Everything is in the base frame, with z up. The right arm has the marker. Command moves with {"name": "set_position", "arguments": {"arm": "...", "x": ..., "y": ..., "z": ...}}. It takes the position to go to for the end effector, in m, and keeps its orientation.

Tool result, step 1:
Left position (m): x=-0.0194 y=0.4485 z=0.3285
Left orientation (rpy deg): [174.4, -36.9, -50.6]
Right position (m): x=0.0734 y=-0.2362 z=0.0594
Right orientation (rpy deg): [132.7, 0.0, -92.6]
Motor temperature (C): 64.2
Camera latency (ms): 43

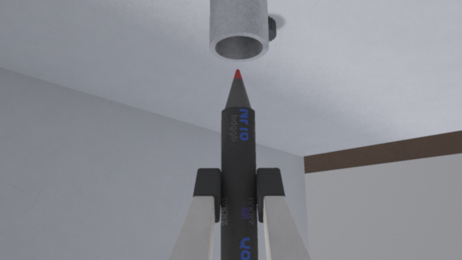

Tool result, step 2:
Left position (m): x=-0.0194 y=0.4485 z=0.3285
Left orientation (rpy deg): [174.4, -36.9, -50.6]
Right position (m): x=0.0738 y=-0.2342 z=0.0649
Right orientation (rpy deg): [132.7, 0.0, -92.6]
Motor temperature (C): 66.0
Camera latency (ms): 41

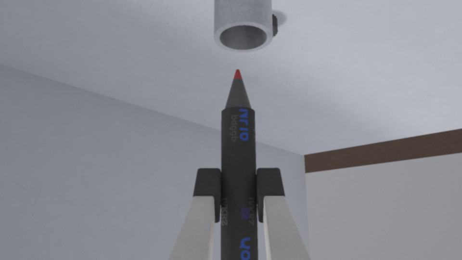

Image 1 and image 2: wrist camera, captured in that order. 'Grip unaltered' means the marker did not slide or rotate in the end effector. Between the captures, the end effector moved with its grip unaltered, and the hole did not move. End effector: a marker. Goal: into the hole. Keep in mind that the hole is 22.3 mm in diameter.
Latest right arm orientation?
[132.7, 0.0, -92.6]
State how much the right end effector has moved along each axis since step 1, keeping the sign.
x=0.0004 y=0.0020 z=0.0055
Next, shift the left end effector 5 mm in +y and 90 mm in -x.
{"name": "set_position", "arguments": {"arm": "left", "x": -0.1094, "y": 0.4535, "z": 0.3285}}
